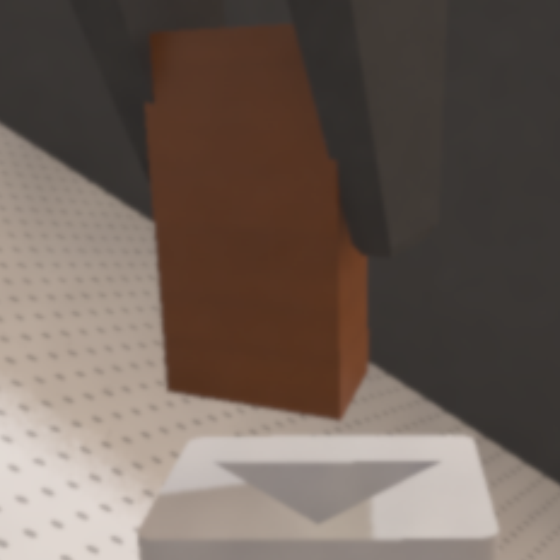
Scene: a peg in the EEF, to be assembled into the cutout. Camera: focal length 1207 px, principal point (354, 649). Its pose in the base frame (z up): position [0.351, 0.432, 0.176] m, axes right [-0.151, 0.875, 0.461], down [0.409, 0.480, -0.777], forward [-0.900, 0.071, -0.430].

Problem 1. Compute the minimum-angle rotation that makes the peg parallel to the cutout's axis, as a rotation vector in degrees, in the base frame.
[0, 0, 0]
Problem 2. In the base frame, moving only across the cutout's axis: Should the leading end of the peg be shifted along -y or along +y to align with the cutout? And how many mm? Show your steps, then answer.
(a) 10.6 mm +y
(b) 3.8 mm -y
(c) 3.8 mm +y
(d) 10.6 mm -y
Move right ≈ 3.6 mm, along [-0.19, 0.86, 0.47]
Move to the far side ≈ -4.4 mm, along [-0.98, -0.17, -0.09]
y: 3.6 × 0.86 + -4.4 × -0.17 = 3.8 mm
Final answer: c
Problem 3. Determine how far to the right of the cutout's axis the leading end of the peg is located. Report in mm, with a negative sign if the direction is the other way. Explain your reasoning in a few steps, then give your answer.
Leading end at (291, 393), cutout at (324, 480)
Gap along the axis ≈ 9.5 mm
Pushed straight in, it lands at (294, 471)
Its miss has a component of 30.1 px left
Scale that way ≈ 8.32 px/mm
Offset = 30.1 / 8.32 = 3.6 mm
Final answer: -3.6
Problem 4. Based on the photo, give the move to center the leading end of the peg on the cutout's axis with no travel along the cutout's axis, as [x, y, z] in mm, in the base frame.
[3.6, 3.9, 2.1]
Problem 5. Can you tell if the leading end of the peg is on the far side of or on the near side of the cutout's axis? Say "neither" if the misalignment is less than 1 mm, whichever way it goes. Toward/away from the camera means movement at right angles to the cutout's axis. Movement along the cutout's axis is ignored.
Far side
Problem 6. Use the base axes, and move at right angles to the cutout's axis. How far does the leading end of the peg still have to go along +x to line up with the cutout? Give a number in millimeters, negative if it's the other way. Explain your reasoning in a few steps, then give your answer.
Move right ≈ 3.6 mm, along [-0.19, 0.86, 0.47]
Move to the far side ≈ -4.4 mm, along [-0.98, -0.17, -0.09]
x: 3.6 × -0.19 + -4.4 × -0.98 = 3.6 mm
Final answer: 3.6
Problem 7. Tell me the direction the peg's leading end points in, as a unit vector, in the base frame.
[0.00, 0.48, -0.88]
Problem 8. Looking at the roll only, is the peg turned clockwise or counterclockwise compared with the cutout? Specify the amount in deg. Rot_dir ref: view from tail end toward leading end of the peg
Counterclockwise, 24°
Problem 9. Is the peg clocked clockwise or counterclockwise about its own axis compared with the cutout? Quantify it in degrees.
Counterclockwise, 24°
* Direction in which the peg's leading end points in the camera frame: [0.01, 0.91, 0.41]
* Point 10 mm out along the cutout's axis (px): (322, 396)
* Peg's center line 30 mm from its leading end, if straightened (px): (282, 117)
